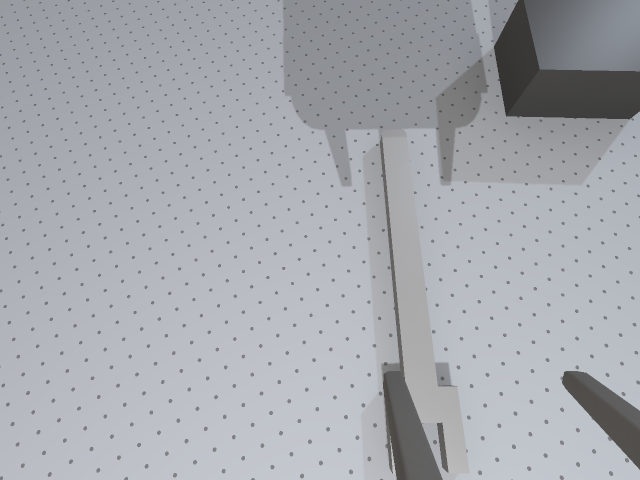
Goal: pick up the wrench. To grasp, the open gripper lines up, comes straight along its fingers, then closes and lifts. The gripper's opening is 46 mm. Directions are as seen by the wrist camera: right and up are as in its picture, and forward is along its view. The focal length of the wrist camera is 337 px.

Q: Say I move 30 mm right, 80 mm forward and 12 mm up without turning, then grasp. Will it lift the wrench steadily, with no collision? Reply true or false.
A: false

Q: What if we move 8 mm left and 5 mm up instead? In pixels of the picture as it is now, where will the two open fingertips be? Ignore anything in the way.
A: [374, 358] and [536, 358]

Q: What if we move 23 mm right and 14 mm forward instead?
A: [460, 359] and [601, 359]

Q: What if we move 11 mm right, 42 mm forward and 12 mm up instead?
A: [404, 306] and [516, 306]
